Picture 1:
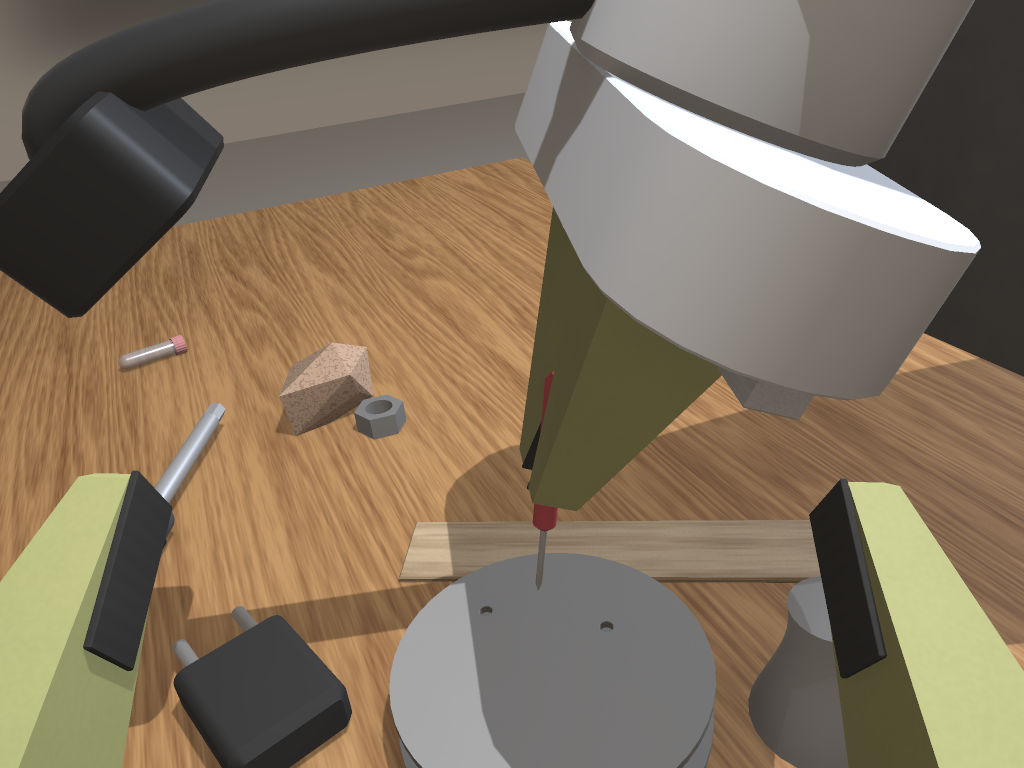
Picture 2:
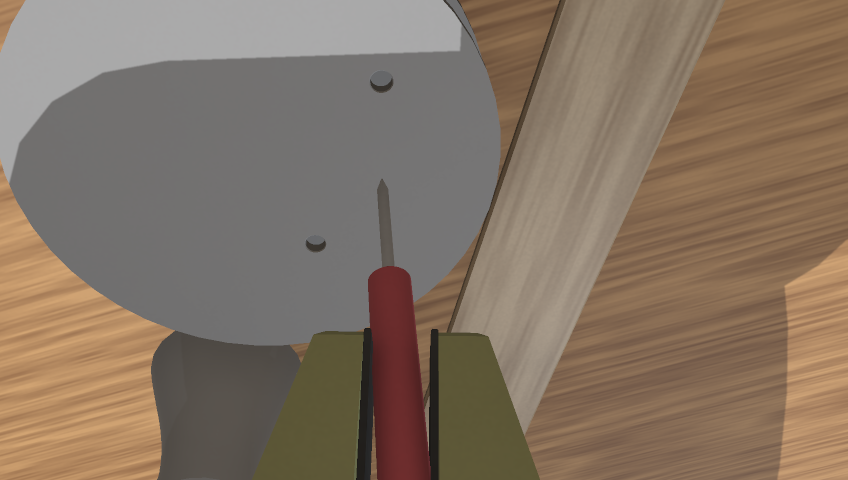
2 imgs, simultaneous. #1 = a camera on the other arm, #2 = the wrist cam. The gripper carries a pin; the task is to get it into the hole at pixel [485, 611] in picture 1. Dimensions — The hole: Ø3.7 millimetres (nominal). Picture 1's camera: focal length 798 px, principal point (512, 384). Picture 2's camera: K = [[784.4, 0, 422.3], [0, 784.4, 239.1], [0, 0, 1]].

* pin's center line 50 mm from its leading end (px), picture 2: (400, 431)
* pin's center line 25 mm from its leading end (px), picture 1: (544, 519)
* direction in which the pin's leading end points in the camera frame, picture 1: [-0.06, 0.89, 0.46]
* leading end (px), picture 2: (381, 179)
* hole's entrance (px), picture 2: (381, 81)
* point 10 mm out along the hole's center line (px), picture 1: (481, 585)

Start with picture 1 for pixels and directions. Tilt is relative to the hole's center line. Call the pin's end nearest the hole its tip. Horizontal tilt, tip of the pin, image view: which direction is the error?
Left

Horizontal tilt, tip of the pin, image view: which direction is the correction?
Right
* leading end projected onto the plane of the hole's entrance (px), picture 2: (381, 164)

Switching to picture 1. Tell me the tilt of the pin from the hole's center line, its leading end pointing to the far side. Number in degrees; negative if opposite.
-1.3
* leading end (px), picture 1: (538, 590)
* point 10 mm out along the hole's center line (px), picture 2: (383, 108)
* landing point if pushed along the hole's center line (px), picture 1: (539, 603)

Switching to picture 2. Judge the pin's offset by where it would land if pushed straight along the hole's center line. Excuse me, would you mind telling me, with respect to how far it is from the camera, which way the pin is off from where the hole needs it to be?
Too far from the camera

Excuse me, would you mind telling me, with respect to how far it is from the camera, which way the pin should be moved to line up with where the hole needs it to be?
Nearer the camera
